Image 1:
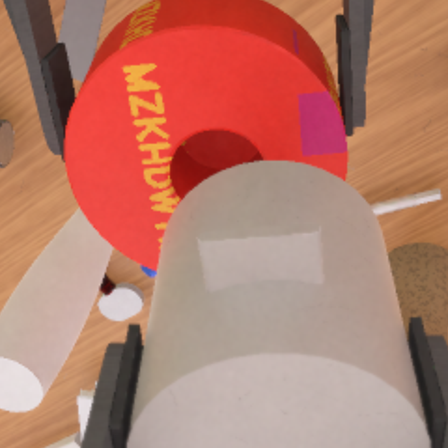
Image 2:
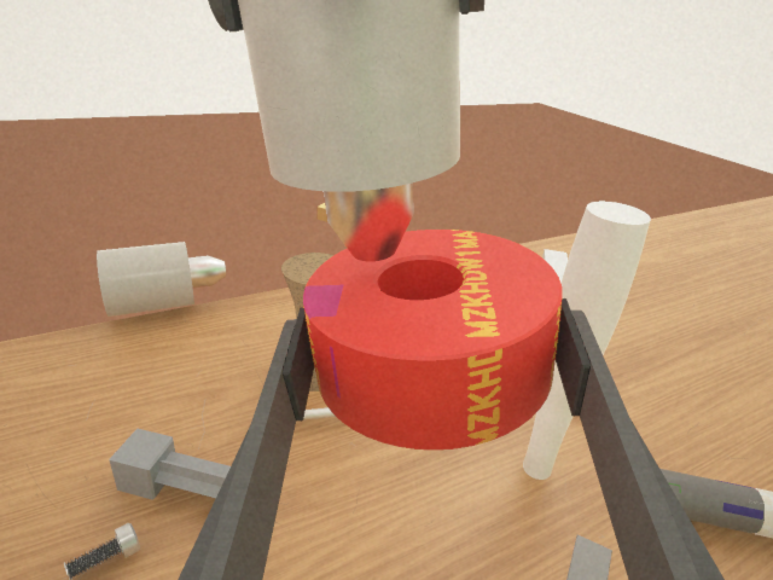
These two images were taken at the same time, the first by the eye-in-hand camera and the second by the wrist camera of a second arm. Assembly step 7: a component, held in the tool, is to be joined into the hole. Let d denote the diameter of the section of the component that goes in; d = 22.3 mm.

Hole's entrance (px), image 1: (217,176)
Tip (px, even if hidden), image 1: (270,199)
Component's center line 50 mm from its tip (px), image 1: (274,338)
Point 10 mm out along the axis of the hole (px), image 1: (215,197)
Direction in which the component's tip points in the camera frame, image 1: [0.01, -0.60, 0.80]
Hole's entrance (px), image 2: (420,275)
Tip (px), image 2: (373,251)
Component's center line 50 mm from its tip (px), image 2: (354,46)
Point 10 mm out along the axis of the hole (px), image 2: (418,241)
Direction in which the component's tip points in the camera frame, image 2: [0.07, 0.86, 0.50]
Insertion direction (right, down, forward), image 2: [0.07, 0.86, 0.50]
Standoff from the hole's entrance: 5.7 mm
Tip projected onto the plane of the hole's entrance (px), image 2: (375,270)
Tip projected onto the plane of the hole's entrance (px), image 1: (270,186)
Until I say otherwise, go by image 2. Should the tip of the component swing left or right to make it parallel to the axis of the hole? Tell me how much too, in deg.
0 degrees
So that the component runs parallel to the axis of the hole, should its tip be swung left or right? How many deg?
0 degrees
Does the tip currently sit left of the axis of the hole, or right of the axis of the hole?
Left
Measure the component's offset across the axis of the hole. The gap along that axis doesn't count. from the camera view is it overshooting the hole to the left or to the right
to the left
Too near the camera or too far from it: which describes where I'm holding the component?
Too far from it.
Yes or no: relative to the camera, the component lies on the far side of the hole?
Yes
